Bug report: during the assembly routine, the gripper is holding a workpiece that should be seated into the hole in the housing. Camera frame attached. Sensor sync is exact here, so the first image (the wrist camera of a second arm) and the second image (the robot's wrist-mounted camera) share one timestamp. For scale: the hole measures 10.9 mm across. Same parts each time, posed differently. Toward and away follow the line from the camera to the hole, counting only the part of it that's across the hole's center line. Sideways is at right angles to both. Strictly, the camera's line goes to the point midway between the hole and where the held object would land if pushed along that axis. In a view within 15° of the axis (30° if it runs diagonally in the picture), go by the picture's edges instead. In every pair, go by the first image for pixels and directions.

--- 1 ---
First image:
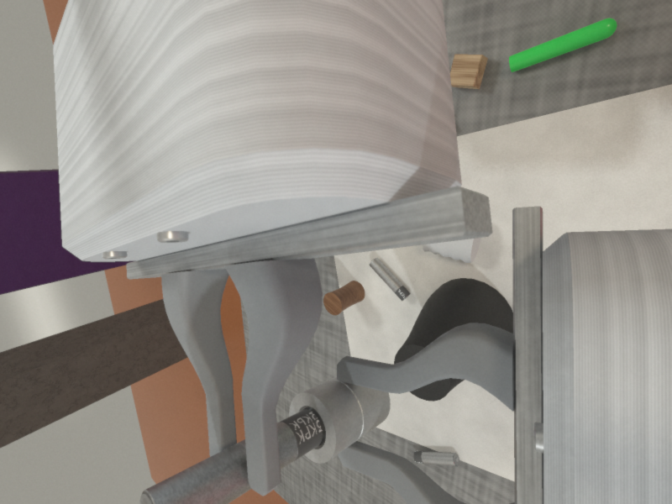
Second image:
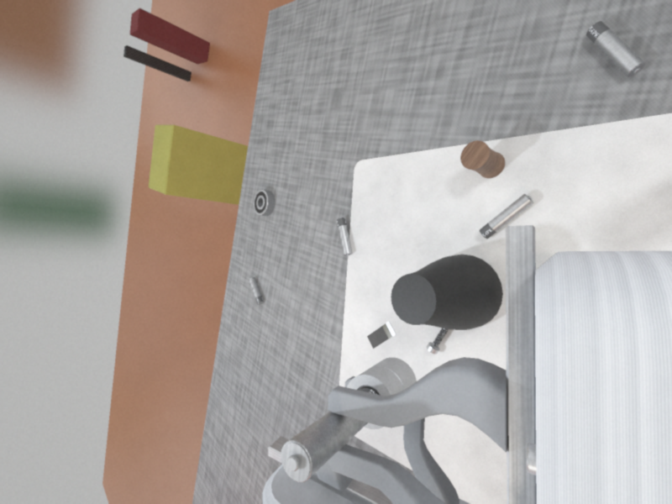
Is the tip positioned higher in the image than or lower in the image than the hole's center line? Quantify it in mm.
0.0 mm
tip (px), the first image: (310, 427)
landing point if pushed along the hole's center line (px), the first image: (310, 427)
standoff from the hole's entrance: 0.2 mm

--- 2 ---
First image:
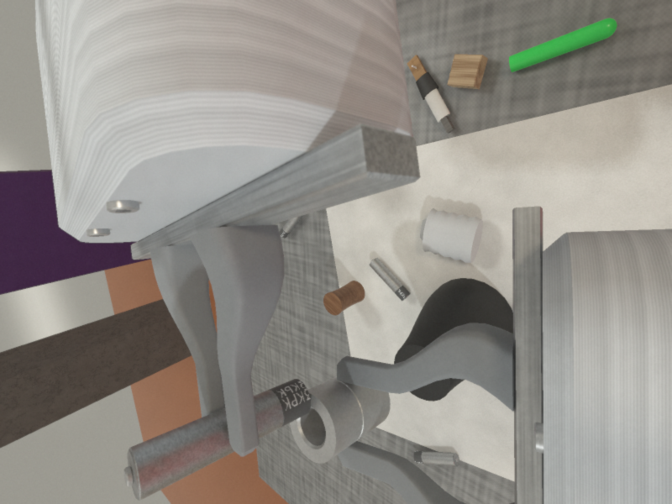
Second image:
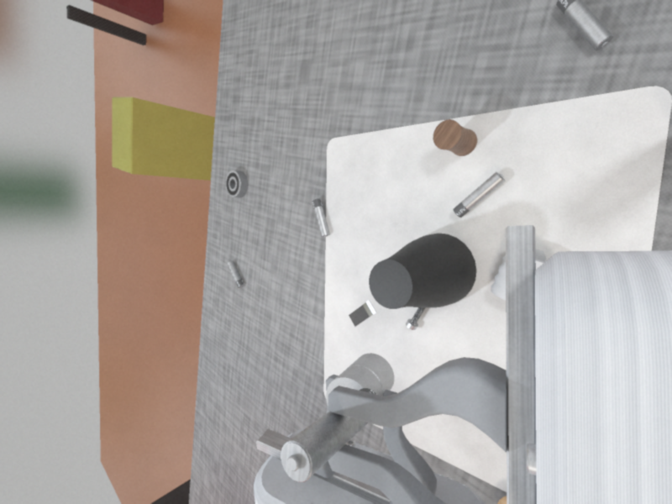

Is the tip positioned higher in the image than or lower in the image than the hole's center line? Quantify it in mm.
higher, 9.0 mm
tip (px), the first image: (301, 395)
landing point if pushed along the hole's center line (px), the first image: (302, 395)
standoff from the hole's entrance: 0.7 mm

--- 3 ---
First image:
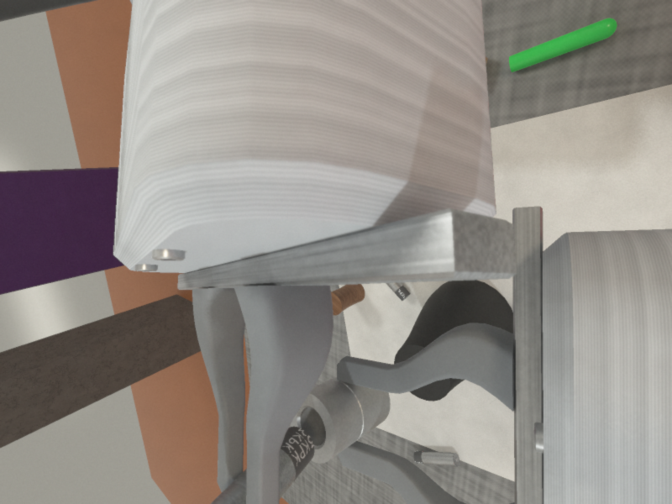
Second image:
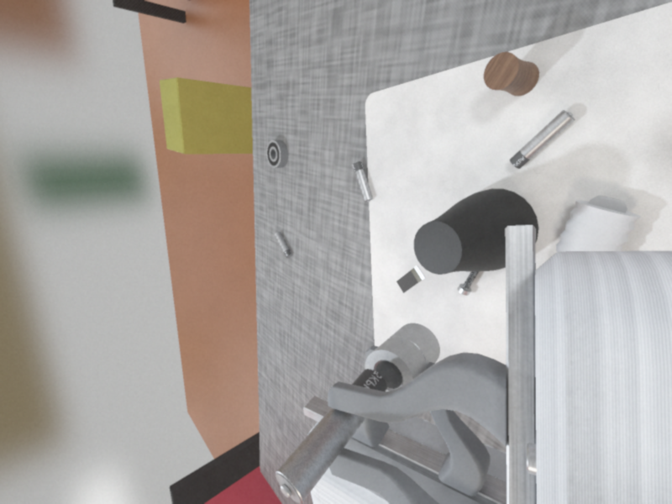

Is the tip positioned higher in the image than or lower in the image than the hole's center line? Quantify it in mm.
lower, 2.2 mm
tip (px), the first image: (299, 443)
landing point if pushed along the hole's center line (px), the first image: (311, 436)
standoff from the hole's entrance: 4.8 mm

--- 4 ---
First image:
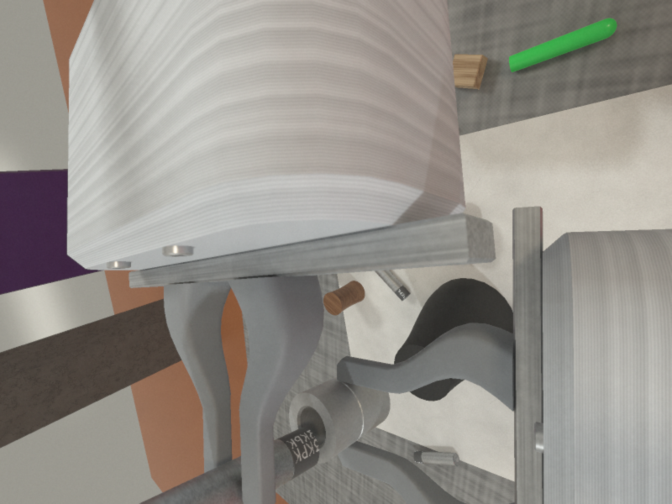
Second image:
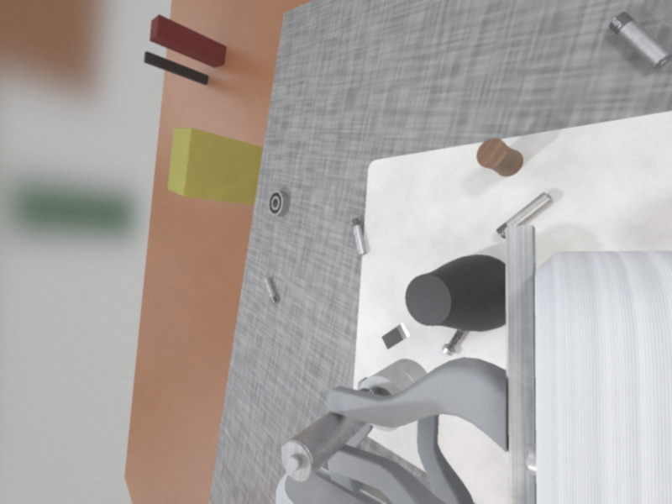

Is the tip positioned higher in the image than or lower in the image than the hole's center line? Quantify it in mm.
lower, 4.0 mm
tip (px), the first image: (307, 446)
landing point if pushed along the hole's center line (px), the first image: (312, 443)
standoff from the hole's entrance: 1.9 mm

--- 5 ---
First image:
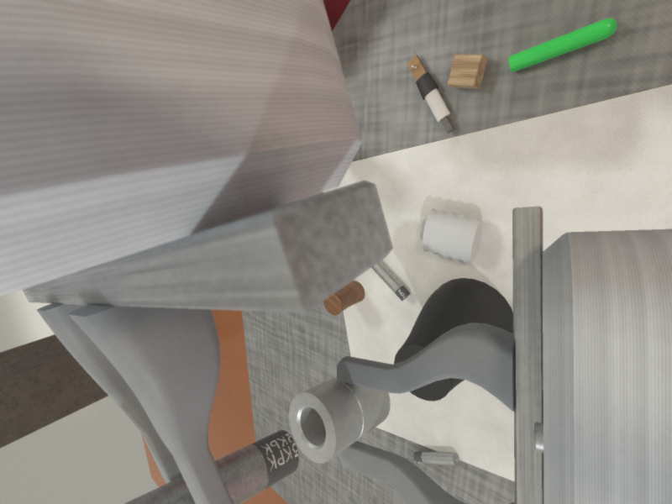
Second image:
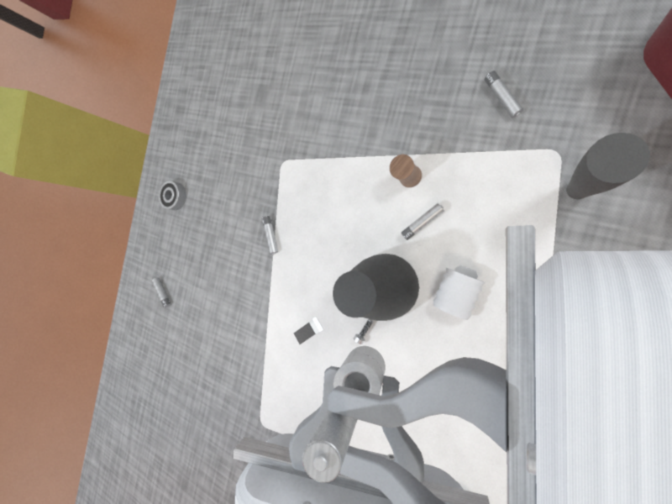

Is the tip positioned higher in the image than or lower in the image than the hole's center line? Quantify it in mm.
lower, 2.1 mm
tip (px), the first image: (287, 450)
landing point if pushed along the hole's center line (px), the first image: (316, 433)
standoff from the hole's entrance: 10.7 mm
